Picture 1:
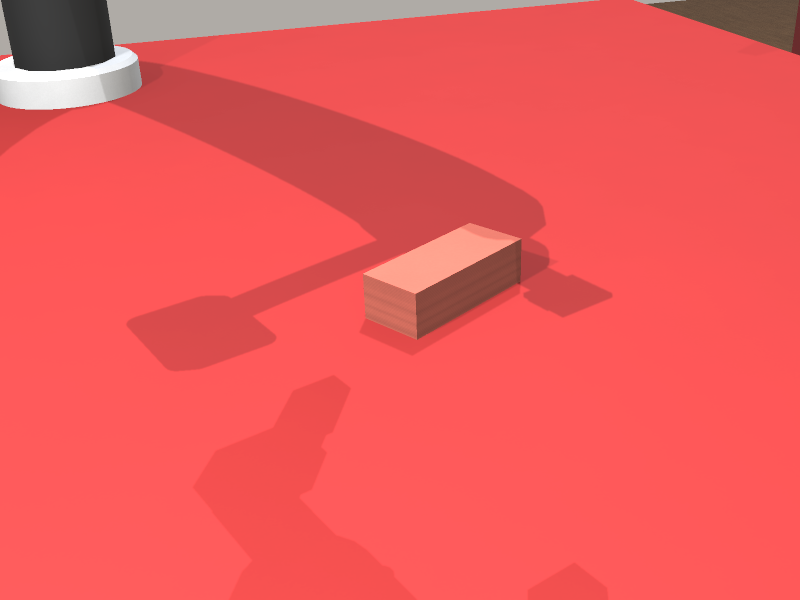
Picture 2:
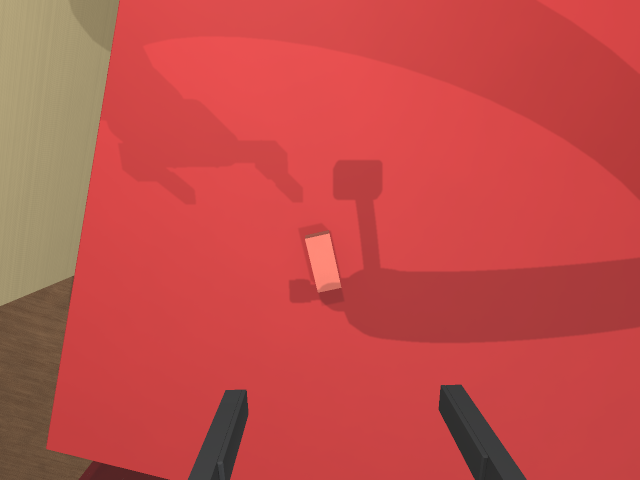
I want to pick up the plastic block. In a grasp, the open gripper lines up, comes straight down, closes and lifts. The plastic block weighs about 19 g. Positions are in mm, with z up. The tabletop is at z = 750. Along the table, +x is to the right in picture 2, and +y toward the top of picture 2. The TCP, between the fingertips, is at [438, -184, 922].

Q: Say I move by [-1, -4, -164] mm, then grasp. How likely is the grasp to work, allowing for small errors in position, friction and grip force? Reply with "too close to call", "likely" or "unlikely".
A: likely

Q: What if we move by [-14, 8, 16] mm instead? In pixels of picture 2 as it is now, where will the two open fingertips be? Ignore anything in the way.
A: [200, 415] and [422, 410]

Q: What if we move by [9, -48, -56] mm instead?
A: [284, 398] and [410, 395]

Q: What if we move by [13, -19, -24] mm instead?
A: [283, 397] and [440, 393]

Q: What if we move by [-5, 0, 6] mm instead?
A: [231, 412] and [432, 407]

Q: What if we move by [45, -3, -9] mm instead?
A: [347, 390] and [524, 386]

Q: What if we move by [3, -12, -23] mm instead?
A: [264, 387] and [424, 383]

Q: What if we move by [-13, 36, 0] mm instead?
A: [211, 327] and [415, 322]
